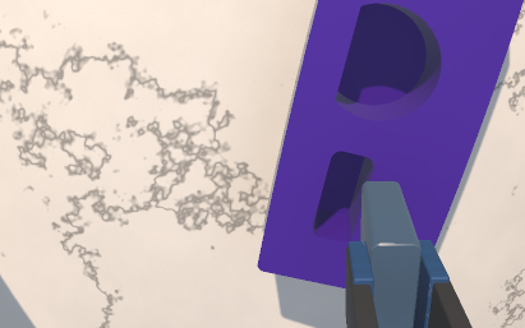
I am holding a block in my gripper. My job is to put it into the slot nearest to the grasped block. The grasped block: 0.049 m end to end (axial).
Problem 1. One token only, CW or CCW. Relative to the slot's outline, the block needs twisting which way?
CW
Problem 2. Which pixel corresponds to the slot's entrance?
[342, 198]
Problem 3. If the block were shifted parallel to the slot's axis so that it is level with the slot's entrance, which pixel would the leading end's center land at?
[376, 211]
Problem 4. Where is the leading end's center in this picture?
[379, 224]
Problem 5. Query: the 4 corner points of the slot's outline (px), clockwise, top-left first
[333, 148], [376, 159], [350, 243], [310, 235]
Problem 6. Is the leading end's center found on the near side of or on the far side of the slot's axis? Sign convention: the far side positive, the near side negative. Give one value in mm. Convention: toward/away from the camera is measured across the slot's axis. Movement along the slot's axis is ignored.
7.6
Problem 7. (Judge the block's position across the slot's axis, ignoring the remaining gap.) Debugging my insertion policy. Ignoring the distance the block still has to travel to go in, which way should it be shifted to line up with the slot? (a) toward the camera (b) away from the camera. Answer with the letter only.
a
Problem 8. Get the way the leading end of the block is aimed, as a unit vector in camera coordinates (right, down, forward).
[0.02, -0.48, 0.88]
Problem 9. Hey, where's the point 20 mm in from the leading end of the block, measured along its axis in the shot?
[384, 249]
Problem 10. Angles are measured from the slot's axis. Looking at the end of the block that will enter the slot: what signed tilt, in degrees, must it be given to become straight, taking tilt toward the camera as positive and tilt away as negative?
2°
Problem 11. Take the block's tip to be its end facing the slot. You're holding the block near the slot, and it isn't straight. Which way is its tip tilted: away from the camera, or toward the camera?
away
